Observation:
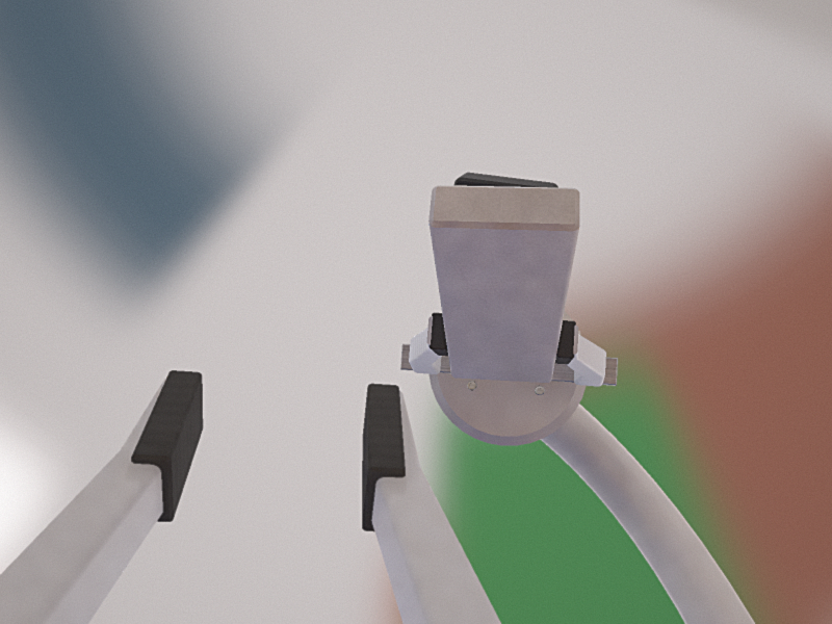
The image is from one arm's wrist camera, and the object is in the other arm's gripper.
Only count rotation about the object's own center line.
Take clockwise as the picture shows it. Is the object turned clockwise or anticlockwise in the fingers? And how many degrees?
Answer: Anticlockwise, 1.4°
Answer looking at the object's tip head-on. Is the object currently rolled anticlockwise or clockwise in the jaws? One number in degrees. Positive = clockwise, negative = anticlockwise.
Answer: -1.4
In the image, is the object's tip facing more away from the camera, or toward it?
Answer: Toward
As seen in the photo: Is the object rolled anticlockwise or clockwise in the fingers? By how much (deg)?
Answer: Anticlockwise, 1.4°
